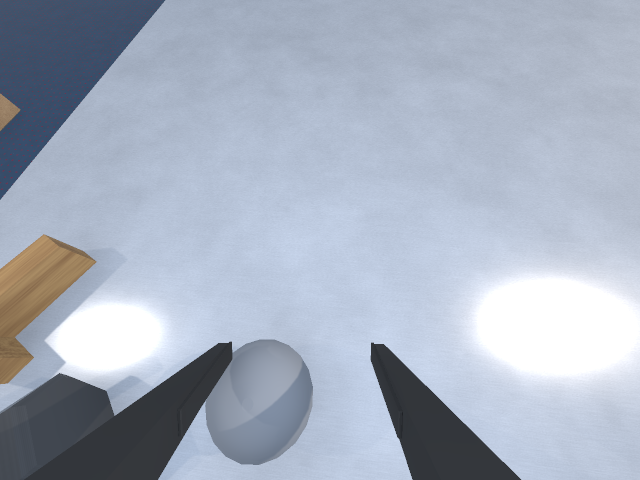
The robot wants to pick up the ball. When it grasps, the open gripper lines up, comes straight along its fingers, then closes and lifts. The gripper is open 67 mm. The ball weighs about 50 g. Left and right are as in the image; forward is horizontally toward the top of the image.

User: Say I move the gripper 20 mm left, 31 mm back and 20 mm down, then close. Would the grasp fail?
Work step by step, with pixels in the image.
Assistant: Open fingertips: (196, 417) and (328, 419)
Their height above the table: 30 mm
Way in: clear.
The fingers overlap it by 20 mm from their tips.
Width at the pads: 50 mm
Once gripped, the pads press on it about 20° from head-on.
Weight: about 50 g
Center of mass: (262, 394)
The pads can hold that.
Answer: No

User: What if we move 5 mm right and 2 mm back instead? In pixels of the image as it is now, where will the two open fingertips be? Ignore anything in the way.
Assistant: (241, 354) and (380, 355)

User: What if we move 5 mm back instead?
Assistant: (230, 361) and (371, 362)
